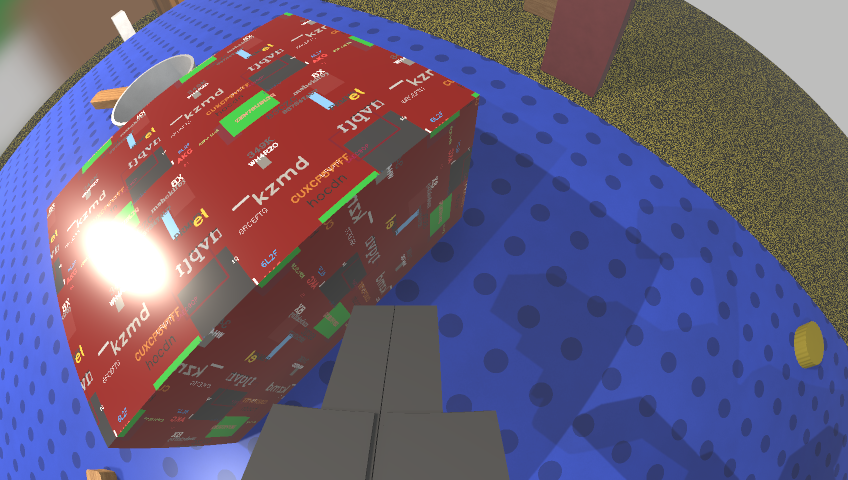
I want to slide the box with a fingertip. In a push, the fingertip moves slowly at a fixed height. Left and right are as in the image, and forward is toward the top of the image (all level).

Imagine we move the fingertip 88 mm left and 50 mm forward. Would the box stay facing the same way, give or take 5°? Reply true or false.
false
